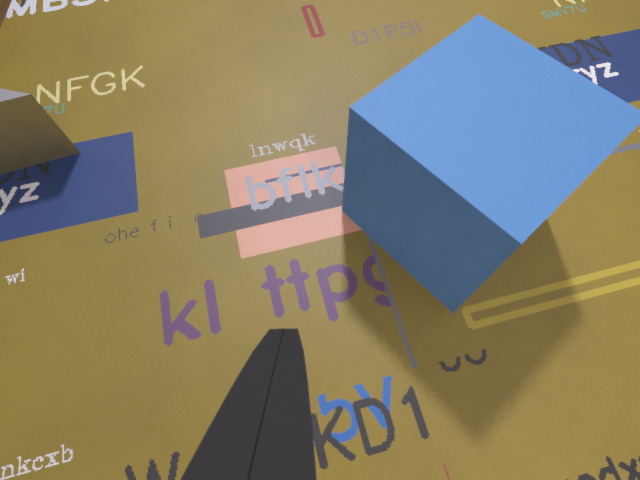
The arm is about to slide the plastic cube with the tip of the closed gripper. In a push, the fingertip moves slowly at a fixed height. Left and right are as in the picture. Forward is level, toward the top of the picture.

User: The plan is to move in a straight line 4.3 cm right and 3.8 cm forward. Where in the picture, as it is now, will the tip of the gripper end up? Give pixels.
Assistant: (432, 207)

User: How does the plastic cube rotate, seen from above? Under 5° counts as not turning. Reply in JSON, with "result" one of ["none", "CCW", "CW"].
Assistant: {"result": "none"}

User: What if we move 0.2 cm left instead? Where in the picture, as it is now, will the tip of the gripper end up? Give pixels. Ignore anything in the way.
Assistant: (277, 334)

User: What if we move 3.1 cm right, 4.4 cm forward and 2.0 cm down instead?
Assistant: (382, 222)

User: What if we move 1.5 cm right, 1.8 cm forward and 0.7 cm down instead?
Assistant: (339, 277)

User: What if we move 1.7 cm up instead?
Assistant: (277, 316)
